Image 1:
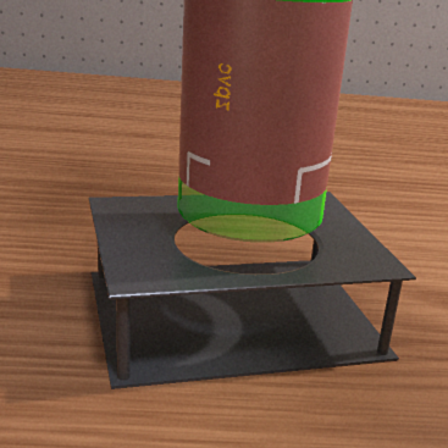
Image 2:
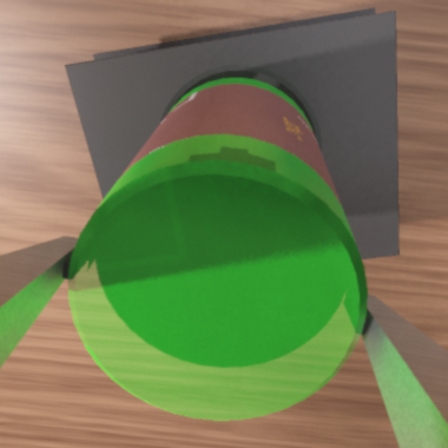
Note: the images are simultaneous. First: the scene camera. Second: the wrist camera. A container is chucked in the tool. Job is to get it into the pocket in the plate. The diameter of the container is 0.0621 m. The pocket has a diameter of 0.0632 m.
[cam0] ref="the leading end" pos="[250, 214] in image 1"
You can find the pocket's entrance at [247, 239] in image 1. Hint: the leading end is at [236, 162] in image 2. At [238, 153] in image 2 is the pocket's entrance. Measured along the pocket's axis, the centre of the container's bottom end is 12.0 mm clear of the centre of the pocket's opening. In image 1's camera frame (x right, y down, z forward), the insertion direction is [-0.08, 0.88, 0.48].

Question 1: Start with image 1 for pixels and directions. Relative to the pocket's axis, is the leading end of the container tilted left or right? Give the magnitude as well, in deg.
0°

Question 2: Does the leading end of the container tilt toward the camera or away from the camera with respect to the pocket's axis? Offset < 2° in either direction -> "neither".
neither
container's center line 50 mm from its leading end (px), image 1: [260, 96]
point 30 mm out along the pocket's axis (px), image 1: [252, 173]
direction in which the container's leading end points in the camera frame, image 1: [-0.08, 0.88, 0.48]
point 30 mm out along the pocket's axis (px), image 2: [236, 175]
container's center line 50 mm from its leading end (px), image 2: [230, 207]
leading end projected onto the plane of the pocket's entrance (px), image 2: [237, 153]
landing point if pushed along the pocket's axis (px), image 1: [248, 239]

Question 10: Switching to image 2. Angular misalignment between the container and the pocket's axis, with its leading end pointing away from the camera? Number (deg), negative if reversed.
0

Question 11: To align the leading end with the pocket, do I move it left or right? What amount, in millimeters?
right, 0.4 mm
